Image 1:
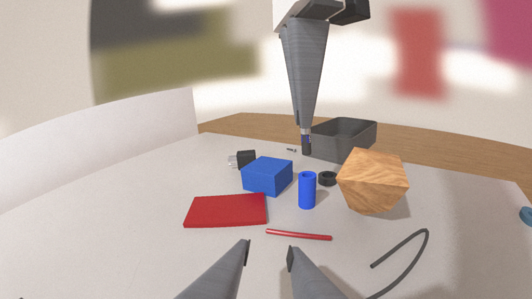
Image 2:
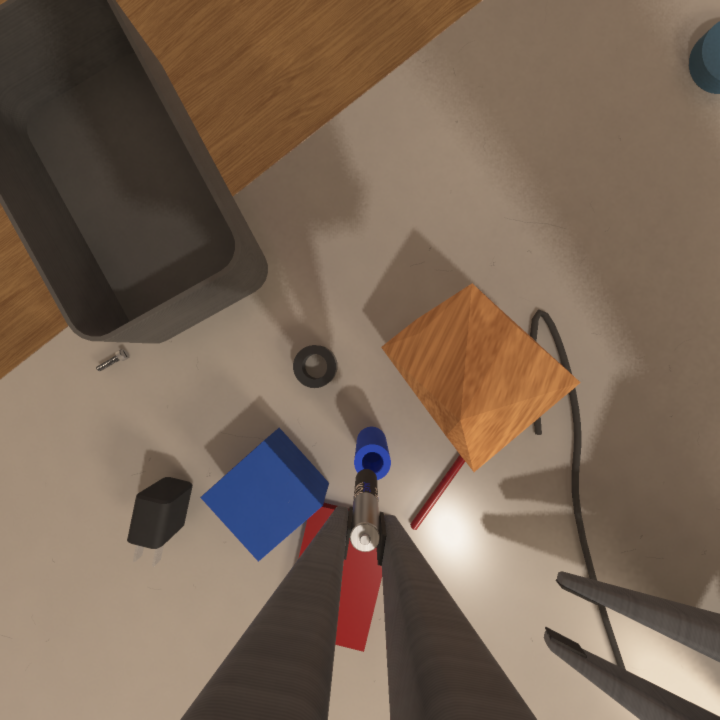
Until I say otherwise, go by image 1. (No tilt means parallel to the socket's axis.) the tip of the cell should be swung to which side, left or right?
left

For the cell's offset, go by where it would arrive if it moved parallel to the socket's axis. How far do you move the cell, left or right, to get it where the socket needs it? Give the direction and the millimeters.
0.9 mm right

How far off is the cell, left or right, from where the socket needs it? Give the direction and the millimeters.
0.9 mm left

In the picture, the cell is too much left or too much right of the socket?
Too much left

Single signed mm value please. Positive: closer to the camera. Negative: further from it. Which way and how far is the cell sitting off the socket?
-3.3
